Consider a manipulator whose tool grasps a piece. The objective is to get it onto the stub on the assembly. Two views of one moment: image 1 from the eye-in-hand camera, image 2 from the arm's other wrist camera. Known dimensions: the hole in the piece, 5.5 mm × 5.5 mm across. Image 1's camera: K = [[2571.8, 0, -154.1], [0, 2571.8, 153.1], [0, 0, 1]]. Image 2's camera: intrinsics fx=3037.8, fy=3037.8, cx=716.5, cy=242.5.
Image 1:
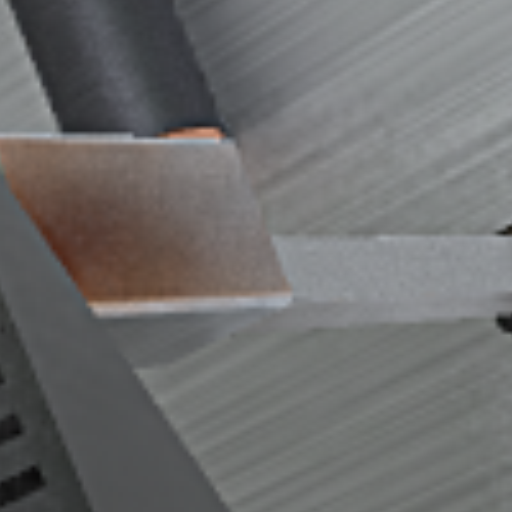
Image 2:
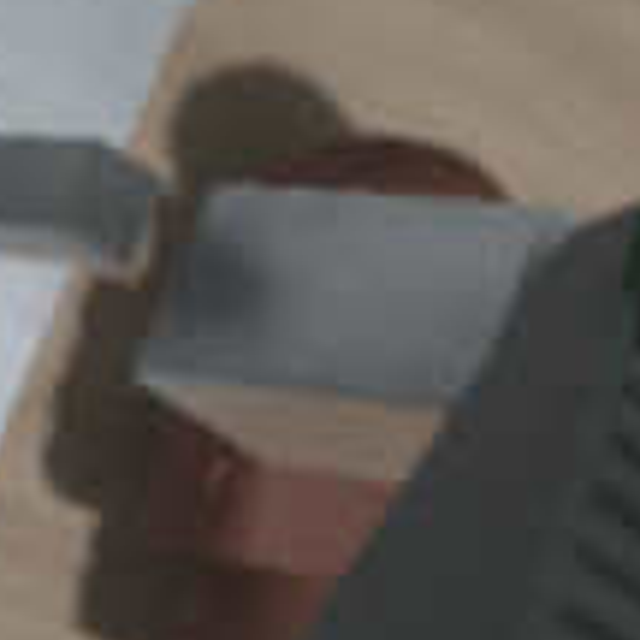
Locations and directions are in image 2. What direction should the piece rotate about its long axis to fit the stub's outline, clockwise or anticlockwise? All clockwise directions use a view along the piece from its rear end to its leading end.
Anticlockwise
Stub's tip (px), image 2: (117, 204)
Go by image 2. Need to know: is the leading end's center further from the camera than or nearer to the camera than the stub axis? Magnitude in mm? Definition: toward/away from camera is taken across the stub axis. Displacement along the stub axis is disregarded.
Further, 8.6 mm
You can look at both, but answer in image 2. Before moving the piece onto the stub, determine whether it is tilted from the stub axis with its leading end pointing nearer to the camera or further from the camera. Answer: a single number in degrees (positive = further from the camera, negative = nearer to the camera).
0
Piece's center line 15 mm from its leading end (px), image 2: (447, 346)
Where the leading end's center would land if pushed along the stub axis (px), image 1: (198, 253)
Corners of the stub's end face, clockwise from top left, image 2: (101, 144), (165, 182), (134, 263), (68, 227)
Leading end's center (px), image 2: (243, 326)
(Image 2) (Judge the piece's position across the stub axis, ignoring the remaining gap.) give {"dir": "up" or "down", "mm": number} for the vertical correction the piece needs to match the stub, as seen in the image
{"dir": "up", "mm": 5.5}
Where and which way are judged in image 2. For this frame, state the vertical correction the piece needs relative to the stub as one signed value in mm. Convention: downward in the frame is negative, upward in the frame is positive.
+5.5 mm
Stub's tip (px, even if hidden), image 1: (70, 294)
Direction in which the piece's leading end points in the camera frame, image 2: [-0.75, -0.05, 0.66]
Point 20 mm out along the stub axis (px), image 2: (399, 225)
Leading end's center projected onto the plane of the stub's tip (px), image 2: (241, 325)
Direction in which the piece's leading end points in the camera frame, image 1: [0.67, 0.01, 0.74]
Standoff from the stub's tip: 0.2 mm
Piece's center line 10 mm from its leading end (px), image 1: (99, 256)
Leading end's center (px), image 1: (196, 254)
